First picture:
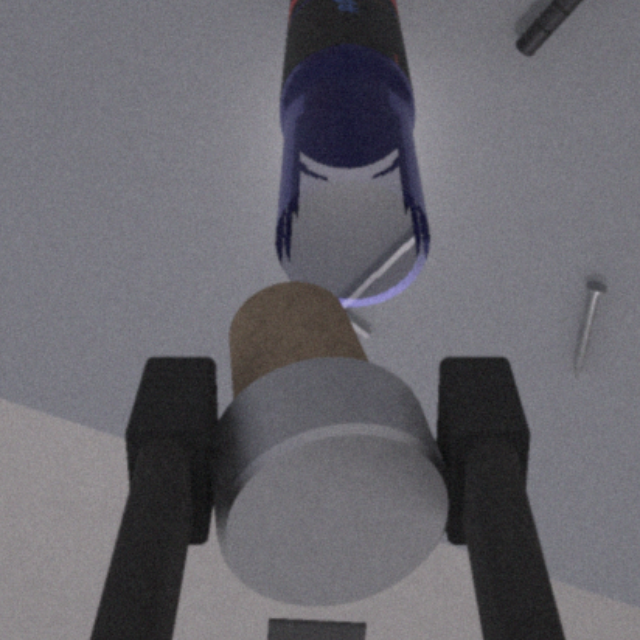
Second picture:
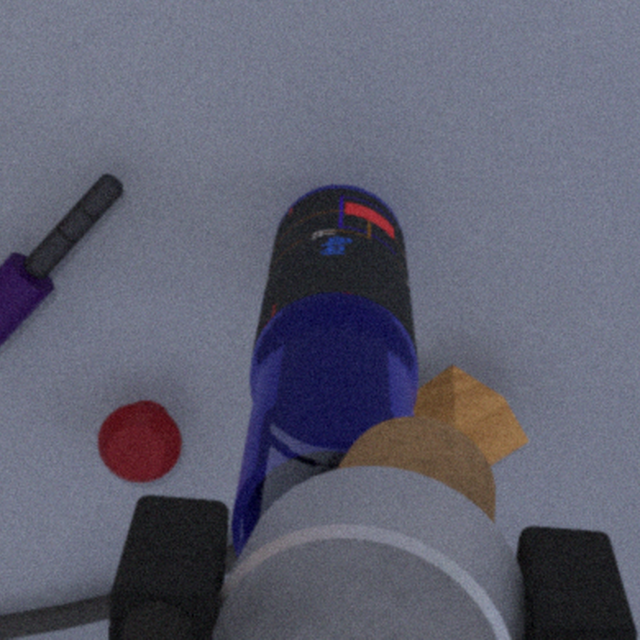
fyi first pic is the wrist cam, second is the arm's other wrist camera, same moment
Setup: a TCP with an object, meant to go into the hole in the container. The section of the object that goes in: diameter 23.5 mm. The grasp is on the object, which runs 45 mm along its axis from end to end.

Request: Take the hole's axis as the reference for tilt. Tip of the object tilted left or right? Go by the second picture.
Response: Right
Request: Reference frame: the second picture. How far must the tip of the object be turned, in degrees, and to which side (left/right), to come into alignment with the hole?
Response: 10 degrees, left
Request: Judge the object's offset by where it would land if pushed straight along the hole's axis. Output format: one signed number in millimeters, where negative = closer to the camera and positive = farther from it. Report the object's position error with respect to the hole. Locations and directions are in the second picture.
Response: -10.9
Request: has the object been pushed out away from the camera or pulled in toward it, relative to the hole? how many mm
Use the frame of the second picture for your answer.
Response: pulled in toward the camera, 10.9 mm
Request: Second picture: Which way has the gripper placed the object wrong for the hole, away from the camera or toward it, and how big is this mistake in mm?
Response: Toward the camera, 10.9 mm.
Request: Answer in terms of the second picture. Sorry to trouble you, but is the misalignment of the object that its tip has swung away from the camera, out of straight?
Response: Yes
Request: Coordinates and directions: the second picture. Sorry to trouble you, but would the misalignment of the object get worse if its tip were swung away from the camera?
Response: Yes
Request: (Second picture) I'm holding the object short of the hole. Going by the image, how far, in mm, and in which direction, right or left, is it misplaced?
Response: 12.4 mm, right
